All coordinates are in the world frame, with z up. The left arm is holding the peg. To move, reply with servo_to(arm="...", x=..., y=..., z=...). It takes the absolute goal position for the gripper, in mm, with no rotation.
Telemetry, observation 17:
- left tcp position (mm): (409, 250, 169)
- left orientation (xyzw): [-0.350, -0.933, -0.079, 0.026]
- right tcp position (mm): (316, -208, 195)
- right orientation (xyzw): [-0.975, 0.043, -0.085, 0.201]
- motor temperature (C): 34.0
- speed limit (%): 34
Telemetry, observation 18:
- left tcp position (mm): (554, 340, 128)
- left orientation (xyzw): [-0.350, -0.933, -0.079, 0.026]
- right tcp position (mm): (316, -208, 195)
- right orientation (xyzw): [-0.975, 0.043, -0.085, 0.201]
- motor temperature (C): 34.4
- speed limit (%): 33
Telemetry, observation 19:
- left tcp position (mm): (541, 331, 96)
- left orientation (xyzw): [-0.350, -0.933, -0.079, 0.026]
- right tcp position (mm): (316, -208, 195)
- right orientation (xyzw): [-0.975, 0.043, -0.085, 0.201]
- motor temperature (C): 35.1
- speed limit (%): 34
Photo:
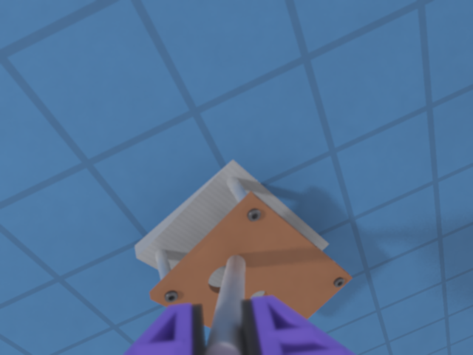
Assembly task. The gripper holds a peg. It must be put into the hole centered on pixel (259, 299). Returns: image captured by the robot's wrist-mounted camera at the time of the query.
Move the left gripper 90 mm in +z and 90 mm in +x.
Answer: servo_to(arm="left", x=631, y=331, z=186)
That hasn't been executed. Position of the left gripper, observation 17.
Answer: (409, 250, 169)
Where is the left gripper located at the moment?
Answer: (541, 331, 96)
